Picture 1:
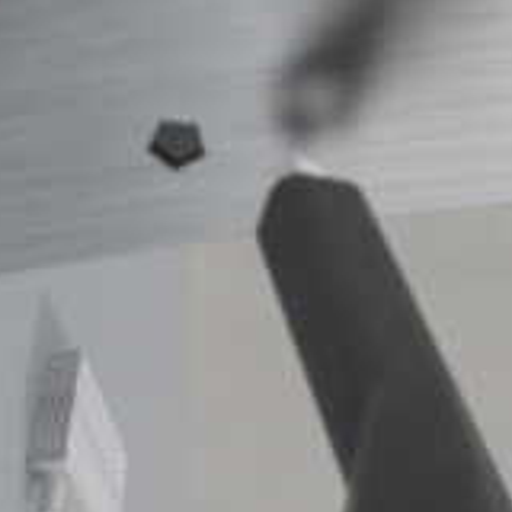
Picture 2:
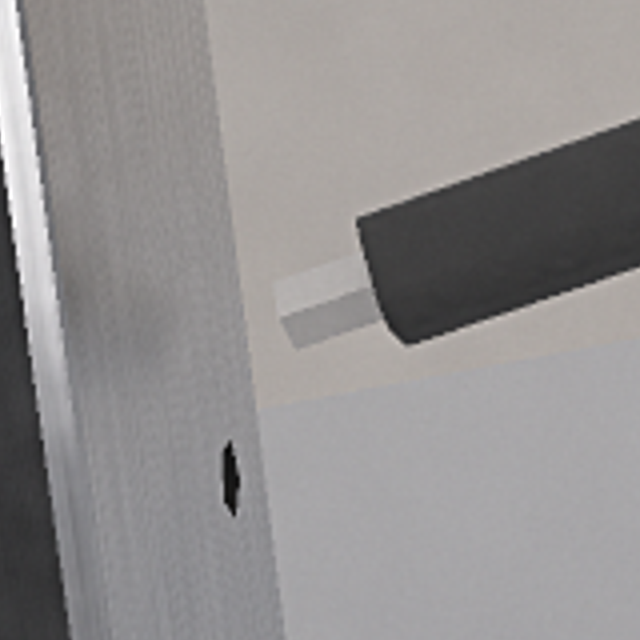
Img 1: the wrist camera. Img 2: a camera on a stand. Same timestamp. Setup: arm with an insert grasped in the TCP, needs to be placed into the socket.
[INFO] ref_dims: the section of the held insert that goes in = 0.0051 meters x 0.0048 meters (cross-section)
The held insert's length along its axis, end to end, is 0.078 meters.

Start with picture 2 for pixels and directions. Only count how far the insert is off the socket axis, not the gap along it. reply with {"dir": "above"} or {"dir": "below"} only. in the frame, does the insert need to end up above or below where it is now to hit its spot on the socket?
{"dir": "below"}
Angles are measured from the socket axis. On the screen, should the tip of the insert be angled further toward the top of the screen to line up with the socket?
Yes
